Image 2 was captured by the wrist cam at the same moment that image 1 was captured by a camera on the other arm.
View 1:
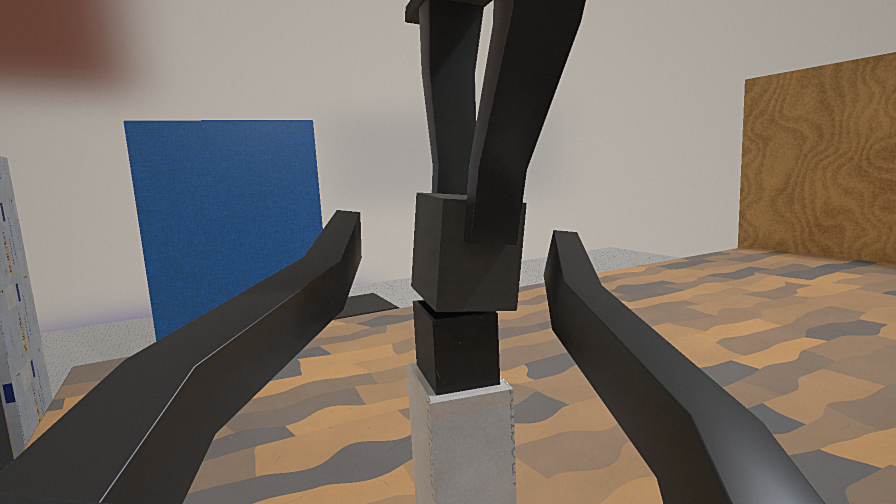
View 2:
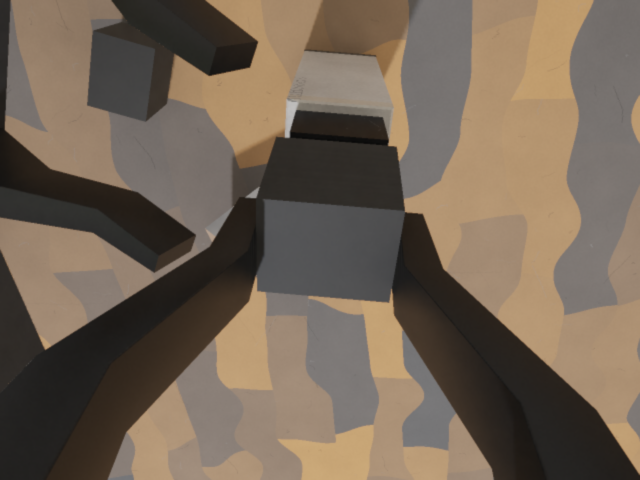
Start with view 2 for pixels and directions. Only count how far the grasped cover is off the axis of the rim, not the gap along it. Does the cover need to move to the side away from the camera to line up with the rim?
No
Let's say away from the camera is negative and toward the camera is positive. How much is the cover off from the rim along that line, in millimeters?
-2.3 mm
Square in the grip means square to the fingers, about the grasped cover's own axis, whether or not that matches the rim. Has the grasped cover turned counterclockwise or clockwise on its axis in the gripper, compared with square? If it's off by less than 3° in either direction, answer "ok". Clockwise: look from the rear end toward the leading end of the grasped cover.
ok
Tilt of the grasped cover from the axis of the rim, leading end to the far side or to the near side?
Near side
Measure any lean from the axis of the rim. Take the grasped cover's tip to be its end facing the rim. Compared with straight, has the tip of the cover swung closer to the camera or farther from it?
closer
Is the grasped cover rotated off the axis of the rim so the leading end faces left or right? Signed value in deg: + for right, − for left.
2
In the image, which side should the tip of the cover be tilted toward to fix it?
Left
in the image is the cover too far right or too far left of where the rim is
too far left
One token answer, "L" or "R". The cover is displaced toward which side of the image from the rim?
L
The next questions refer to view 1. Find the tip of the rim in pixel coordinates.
(452, 306)
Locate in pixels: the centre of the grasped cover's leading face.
(460, 298)
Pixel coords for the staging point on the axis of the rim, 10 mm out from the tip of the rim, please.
(450, 272)
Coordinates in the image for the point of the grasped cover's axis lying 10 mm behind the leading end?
(462, 264)
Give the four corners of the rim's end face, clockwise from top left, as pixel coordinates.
(412, 300), (469, 293), (497, 312), (432, 321)
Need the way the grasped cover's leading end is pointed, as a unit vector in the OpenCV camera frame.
[-0.07, 0.99, 0.15]
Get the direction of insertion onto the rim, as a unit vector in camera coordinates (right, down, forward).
[0.05, 0.99, 0.16]
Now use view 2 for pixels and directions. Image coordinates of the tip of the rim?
(335, 172)
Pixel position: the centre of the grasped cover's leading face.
(332, 184)
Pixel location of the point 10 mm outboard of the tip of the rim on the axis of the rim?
(335, 187)
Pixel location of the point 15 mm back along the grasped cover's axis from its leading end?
(329, 216)
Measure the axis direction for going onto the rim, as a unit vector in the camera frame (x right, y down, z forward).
[0.03, -0.47, 0.88]
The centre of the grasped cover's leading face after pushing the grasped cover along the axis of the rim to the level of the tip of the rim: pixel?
(333, 180)
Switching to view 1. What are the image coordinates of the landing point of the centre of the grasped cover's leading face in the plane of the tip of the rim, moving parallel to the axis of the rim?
(460, 306)
